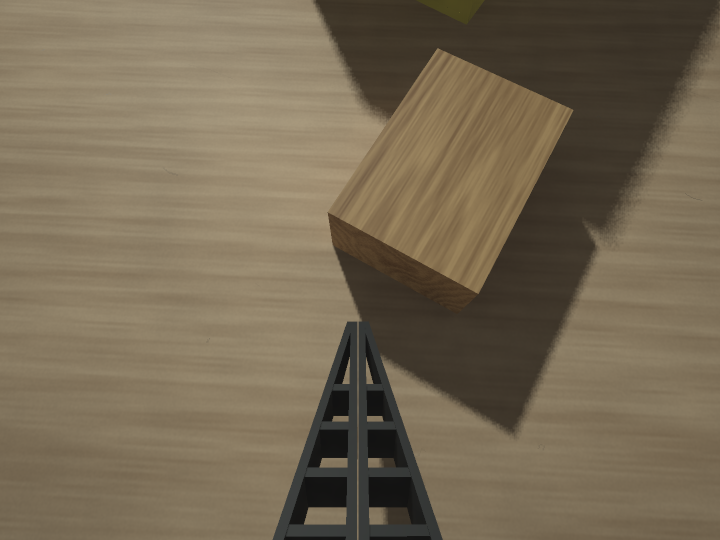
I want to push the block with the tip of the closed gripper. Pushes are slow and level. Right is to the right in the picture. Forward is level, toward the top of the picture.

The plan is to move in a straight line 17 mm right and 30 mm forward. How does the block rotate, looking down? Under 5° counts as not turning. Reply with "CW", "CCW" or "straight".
straight

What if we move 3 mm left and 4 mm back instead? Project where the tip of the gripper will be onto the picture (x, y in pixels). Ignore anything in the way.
(345, 347)

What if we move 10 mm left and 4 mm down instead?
(315, 334)

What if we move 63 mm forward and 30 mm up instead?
(358, 5)

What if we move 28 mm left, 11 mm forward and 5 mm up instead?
(235, 280)

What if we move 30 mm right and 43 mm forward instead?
(473, 168)

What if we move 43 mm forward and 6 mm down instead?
(358, 177)
